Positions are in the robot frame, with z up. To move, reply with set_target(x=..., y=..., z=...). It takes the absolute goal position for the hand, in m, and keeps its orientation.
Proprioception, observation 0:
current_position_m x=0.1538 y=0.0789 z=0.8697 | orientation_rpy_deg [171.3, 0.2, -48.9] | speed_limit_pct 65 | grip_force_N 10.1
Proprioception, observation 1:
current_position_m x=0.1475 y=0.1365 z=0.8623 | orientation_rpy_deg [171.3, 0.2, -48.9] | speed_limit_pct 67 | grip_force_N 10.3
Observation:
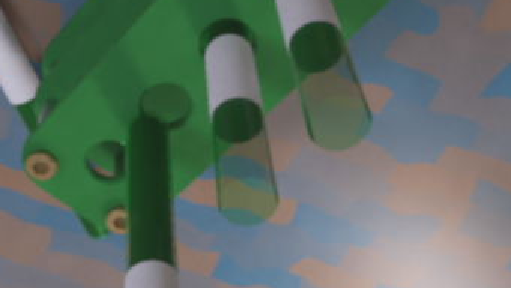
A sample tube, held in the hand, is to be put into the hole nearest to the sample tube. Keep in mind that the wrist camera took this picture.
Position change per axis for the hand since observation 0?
x=-0.0063 y=0.0576 z=-0.0074
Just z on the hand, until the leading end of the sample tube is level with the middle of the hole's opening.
set_target(x=0.1475, y=0.1365, z=0.8620)
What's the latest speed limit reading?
67%
